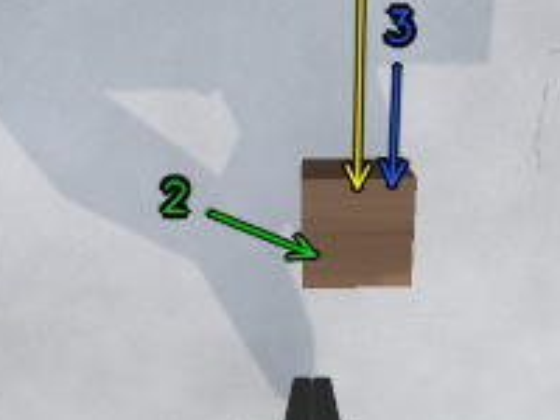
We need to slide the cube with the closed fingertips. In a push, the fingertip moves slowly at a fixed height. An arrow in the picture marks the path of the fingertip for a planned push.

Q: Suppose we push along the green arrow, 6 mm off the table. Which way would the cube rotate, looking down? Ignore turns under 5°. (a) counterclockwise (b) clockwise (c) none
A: a
